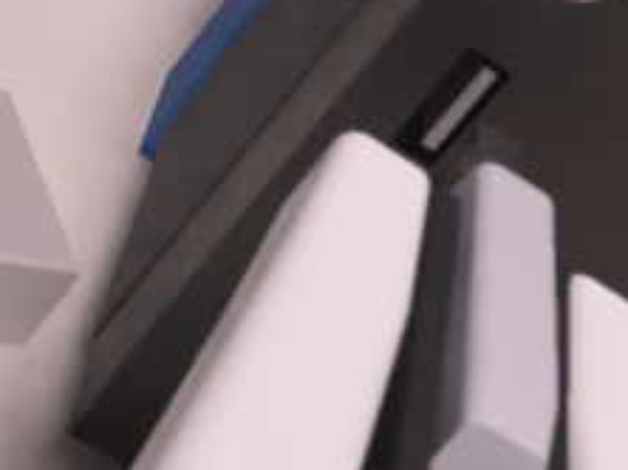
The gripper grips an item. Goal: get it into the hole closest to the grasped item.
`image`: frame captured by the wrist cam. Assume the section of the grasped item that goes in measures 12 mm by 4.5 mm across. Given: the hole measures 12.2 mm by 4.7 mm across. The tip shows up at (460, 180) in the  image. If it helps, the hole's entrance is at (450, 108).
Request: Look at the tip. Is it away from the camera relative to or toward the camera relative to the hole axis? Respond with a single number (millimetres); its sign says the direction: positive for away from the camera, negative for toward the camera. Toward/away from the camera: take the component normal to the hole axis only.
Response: 2.0
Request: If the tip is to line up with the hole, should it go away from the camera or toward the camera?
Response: Toward
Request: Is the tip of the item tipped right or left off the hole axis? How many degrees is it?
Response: 0°
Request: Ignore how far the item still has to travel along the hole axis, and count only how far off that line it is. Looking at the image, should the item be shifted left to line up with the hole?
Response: Yes
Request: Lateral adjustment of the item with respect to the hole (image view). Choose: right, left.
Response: Left
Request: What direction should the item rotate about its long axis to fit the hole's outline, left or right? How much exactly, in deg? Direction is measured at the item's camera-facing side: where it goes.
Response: Right, 1°
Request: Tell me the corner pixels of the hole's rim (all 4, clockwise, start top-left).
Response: (470, 45), (512, 74), (431, 169), (389, 141)
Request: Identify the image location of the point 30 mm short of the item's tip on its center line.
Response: (447, 393)
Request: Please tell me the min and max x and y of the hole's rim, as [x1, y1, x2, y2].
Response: [389, 45, 512, 169]
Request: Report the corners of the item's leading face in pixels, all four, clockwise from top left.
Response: (479, 117), (522, 144), (441, 242), (398, 216)
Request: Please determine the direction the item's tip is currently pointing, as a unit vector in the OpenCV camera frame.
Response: [-0.03, -0.43, 0.90]
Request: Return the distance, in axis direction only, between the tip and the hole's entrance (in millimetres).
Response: 9.4 mm
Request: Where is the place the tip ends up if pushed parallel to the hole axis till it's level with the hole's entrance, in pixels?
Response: (463, 128)
